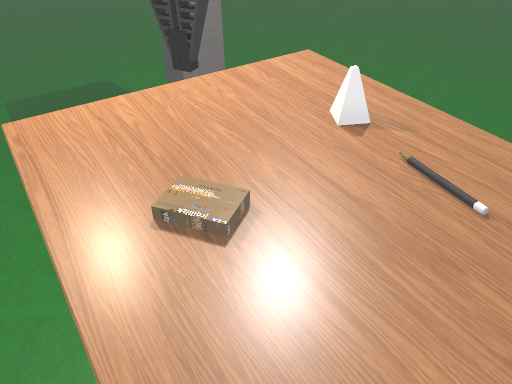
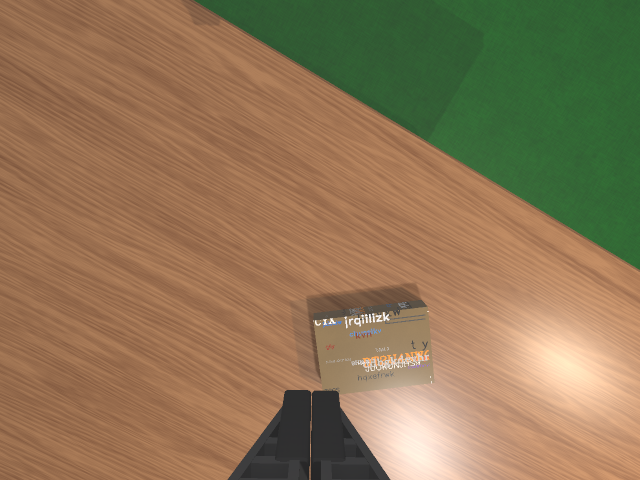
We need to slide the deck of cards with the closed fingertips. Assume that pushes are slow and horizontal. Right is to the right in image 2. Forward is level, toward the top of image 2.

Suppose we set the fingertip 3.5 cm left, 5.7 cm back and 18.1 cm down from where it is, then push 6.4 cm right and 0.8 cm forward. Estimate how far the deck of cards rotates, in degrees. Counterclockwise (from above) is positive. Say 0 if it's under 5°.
-15
